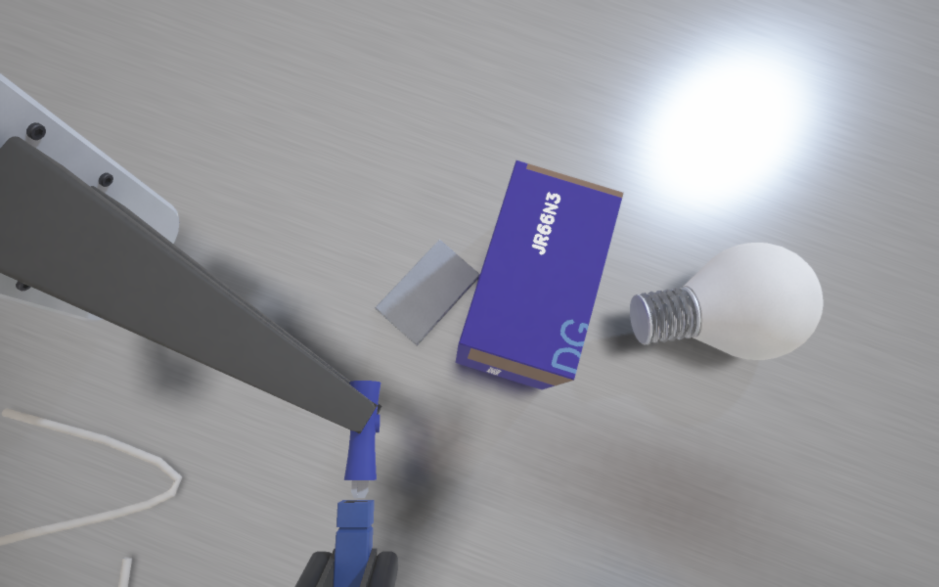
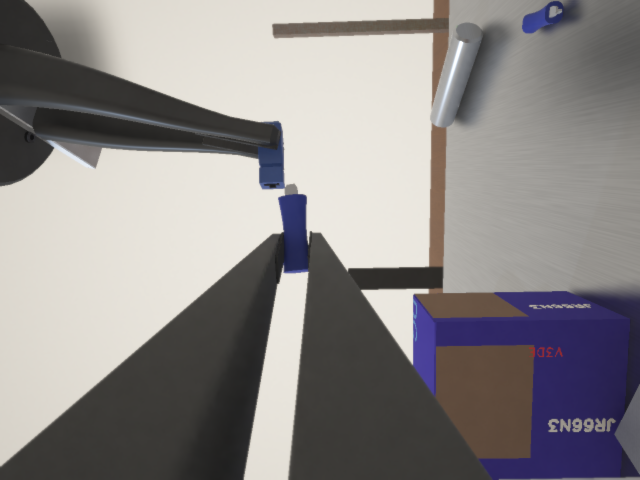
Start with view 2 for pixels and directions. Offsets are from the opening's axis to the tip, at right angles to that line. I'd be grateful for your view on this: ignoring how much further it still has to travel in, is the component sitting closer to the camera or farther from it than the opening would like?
closer

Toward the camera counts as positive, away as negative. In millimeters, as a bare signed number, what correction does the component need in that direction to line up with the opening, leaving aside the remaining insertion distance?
-1

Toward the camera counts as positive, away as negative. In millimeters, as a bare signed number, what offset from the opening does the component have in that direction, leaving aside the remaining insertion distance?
1

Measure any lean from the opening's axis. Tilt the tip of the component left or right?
Right

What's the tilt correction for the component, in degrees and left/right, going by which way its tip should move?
2.3° right

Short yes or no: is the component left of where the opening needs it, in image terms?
No
